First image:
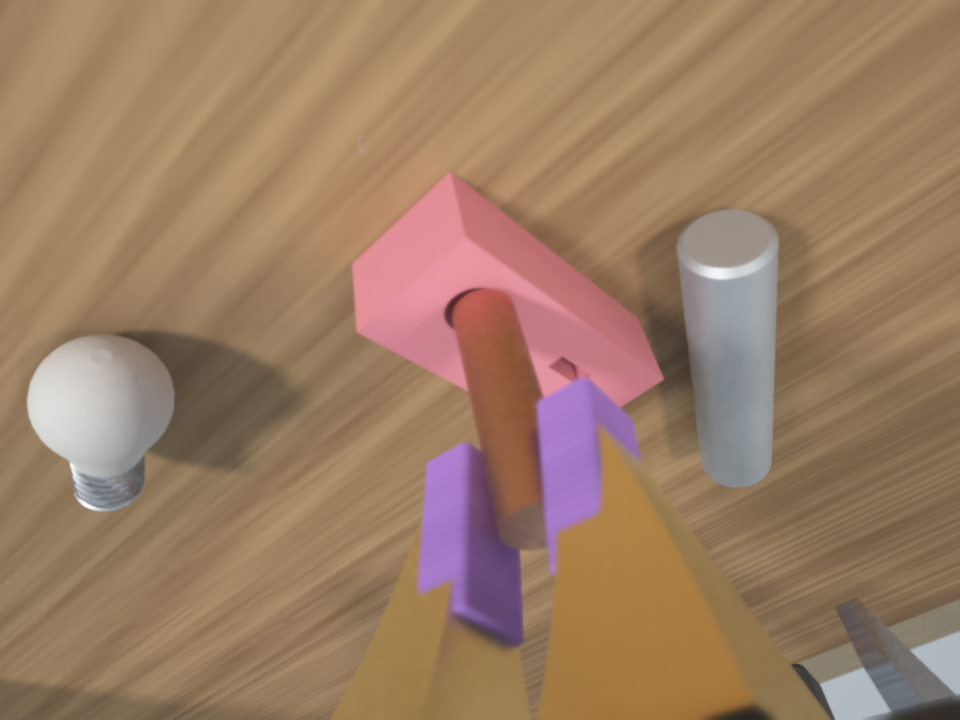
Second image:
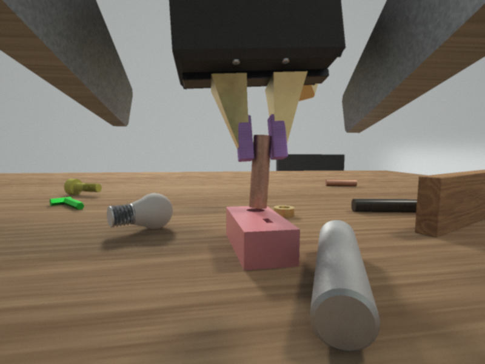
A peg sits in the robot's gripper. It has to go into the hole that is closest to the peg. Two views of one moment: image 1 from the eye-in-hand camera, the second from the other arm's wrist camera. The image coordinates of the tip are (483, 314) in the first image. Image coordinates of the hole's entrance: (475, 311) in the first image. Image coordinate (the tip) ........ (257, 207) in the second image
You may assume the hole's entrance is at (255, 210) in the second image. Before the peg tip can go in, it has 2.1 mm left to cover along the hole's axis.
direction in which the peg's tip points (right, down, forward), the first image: [-0.17, -0.67, 0.72]
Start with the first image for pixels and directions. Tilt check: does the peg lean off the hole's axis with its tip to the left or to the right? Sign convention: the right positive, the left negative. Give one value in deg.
-1
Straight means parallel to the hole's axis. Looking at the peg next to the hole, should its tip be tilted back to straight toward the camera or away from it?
Its tip should be tilted back toward the camera.
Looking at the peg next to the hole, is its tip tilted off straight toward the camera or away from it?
Its tip is tilted off away from the camera.
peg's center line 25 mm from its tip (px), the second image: (260, 173)
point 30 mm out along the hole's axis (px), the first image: (500, 424)
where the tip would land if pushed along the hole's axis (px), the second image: (257, 210)
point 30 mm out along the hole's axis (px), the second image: (256, 169)
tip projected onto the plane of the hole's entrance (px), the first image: (482, 307)
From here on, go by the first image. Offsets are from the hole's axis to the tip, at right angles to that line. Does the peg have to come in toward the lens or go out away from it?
out
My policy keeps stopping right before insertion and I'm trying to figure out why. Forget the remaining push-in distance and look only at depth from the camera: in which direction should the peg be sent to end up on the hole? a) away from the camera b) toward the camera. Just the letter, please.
a
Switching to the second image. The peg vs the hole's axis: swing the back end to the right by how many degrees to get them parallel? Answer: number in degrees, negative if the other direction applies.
-3
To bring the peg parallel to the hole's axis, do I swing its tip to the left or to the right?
right
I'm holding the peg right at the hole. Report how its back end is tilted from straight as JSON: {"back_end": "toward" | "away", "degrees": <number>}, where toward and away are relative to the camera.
{"back_end": "away", "degrees": 4}
